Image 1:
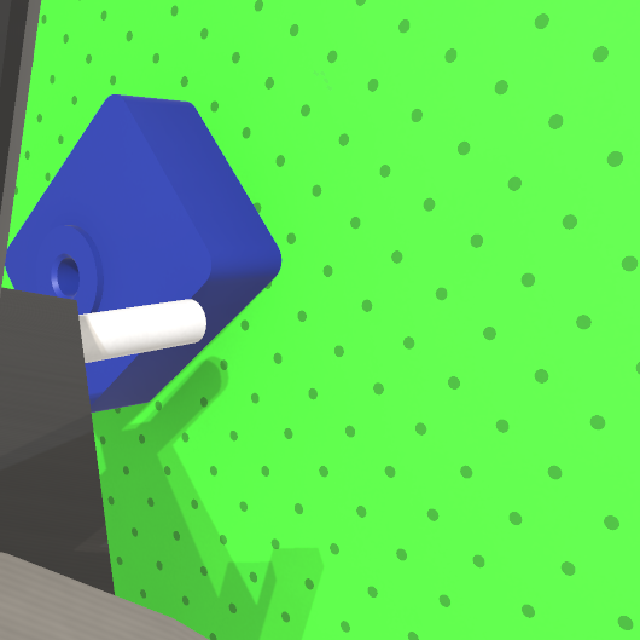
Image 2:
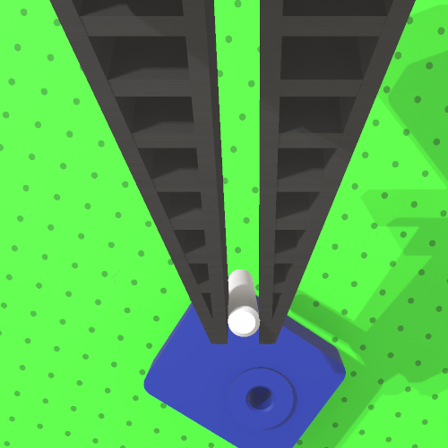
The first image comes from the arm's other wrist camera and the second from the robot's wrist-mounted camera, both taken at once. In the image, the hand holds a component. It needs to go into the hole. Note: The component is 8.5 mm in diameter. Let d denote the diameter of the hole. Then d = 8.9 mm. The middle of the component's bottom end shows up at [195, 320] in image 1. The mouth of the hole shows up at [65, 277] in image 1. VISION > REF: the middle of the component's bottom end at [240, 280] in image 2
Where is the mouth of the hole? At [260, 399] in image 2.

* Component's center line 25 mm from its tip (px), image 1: [93, 337]
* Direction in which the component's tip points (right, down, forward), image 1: [0.76, -0.14, 0.63]
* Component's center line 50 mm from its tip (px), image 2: [243, 318]
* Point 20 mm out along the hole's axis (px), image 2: [260, 421]
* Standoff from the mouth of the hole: 1.4 mm
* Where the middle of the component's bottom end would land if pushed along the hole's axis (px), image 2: [240, 279]
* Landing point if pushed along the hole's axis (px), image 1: [200, 319]
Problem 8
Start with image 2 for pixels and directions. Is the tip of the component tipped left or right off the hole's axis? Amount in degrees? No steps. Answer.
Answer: Left, 2.3 deg
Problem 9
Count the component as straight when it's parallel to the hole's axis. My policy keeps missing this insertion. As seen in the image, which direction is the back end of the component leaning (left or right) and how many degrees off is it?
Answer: Right, 2.3 degrees
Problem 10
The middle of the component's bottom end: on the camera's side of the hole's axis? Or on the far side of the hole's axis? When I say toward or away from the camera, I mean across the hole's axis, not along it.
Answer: Camera's side
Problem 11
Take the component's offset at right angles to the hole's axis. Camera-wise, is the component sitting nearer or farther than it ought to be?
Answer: nearer
